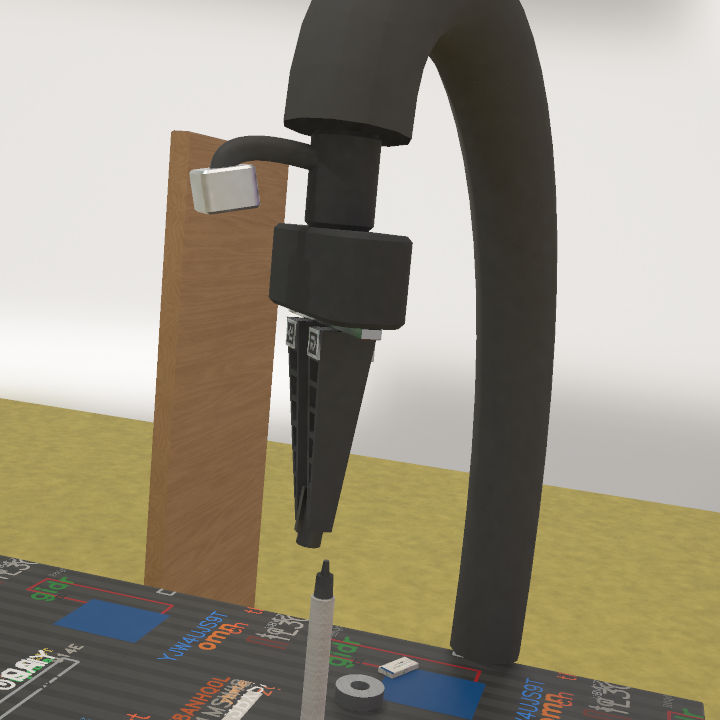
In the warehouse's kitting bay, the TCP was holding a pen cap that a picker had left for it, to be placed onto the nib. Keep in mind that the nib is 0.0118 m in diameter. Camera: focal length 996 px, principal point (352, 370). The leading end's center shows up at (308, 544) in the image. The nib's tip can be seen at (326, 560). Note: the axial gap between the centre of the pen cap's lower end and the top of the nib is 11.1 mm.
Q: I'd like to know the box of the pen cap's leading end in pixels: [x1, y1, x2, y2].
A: [295, 540, 320, 548]
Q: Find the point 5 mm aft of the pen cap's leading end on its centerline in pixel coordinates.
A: (309, 536)
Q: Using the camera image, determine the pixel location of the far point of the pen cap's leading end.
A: (308, 540)
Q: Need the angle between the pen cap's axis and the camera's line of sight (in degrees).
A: 74°
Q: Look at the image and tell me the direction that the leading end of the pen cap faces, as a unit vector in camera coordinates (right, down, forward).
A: [-0.19, 0.98, 0.11]
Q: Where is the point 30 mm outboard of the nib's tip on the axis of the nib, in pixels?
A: (330, 513)
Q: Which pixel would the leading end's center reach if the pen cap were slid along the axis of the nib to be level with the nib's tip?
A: (306, 561)
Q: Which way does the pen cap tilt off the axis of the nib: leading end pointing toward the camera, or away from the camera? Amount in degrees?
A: toward, 2°
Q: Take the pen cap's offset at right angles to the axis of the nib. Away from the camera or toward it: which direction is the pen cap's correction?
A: Away from the camera.
